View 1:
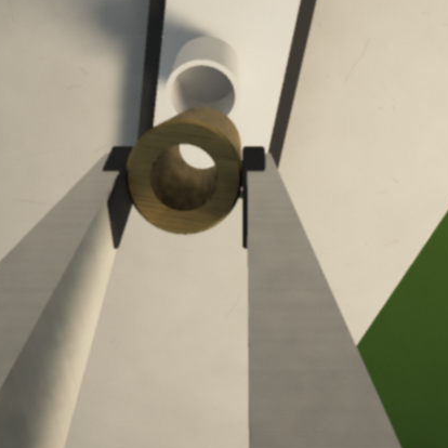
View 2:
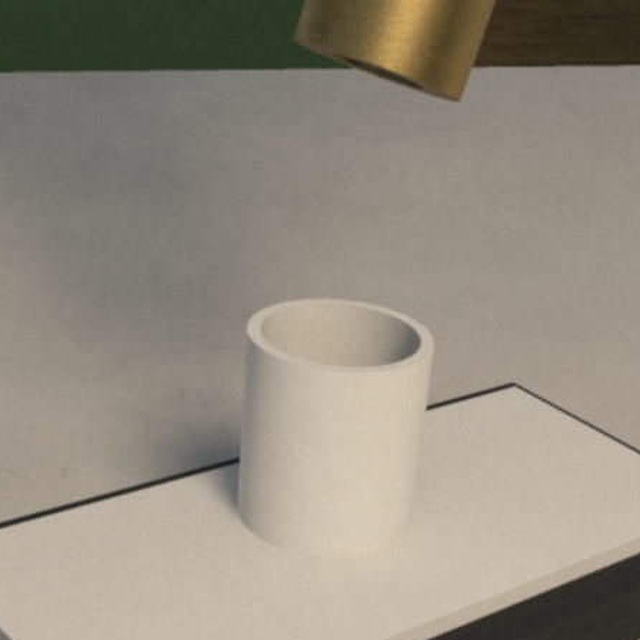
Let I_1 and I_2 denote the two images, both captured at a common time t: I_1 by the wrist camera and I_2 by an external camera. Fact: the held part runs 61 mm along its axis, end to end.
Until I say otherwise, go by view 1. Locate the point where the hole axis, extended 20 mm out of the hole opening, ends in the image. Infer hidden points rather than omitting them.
(199, 115)
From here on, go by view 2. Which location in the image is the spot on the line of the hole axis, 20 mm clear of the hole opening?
(351, 222)
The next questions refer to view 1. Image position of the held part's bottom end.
(201, 146)
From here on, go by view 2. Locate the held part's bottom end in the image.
(377, 71)
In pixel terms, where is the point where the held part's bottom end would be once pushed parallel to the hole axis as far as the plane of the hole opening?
(351, 340)
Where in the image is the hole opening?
(341, 333)
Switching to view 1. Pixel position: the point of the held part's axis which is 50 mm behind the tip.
(188, 170)
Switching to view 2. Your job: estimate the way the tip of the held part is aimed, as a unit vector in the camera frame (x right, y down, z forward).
[-0.33, 0.92, 0.22]
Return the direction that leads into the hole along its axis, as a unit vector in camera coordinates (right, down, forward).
[-0.11, 0.86, 0.49]
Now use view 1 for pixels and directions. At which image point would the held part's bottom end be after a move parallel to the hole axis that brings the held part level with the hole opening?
(209, 97)
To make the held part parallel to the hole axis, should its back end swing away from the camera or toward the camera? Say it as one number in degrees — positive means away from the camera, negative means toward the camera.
20
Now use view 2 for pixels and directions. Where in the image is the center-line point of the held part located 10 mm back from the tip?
(398, 7)
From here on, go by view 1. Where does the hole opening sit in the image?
(202, 96)
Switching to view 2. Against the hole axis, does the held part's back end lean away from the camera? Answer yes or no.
Yes
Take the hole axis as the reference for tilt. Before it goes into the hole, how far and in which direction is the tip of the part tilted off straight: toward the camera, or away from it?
16° toward the camera
